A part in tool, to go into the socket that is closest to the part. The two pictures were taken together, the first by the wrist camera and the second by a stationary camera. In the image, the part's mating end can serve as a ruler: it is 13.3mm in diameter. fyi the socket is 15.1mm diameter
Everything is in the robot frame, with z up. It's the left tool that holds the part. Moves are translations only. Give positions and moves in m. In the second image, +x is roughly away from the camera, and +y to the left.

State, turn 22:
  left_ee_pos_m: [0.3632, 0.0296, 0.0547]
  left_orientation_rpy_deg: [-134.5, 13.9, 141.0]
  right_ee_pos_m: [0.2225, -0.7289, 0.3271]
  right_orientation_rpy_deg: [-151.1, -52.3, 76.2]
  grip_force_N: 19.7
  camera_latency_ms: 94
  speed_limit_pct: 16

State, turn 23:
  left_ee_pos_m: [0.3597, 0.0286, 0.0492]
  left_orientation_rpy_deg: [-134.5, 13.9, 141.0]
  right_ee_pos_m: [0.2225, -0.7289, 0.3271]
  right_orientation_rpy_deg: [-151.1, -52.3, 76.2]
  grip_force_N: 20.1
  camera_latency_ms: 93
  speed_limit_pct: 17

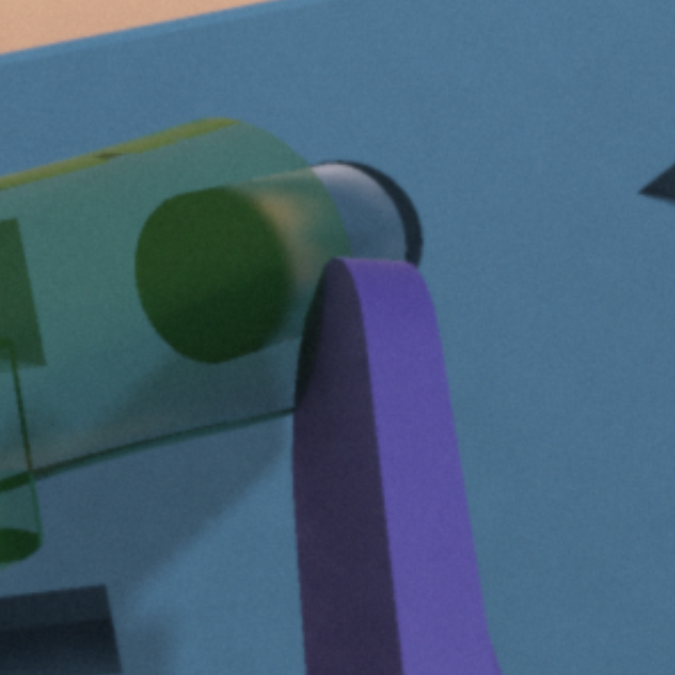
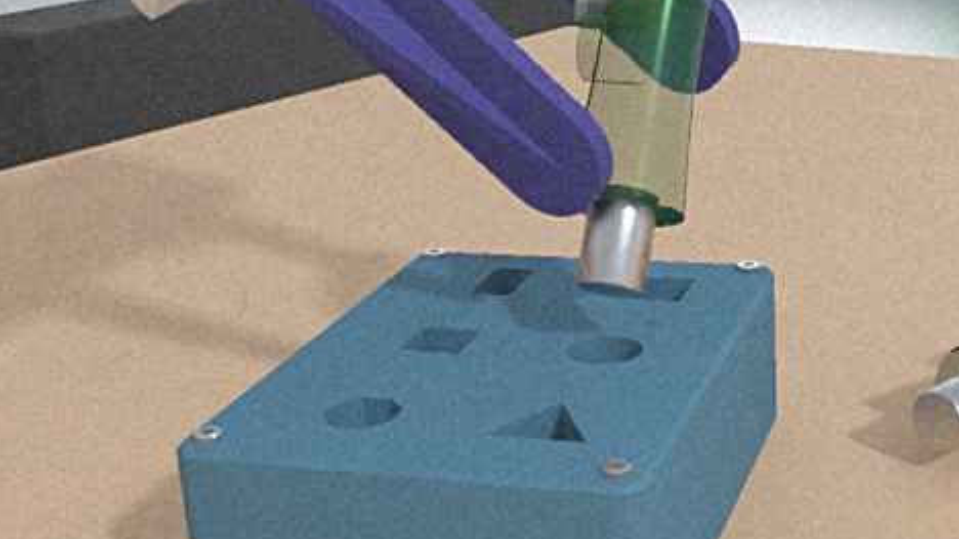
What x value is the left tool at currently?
0.3597 m

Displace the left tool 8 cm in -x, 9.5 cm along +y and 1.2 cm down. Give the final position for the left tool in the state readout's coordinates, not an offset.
[0.2797, 0.1236, 0.0372]
